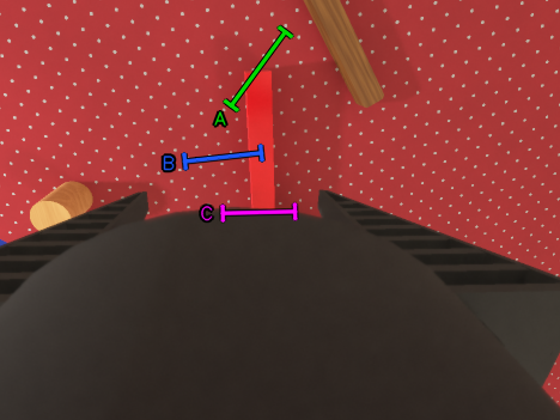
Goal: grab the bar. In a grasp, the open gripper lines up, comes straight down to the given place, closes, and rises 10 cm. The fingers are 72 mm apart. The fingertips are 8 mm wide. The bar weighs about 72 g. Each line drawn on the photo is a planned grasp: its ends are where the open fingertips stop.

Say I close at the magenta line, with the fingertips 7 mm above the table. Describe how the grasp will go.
It's held firmly, and lifts cleanly.
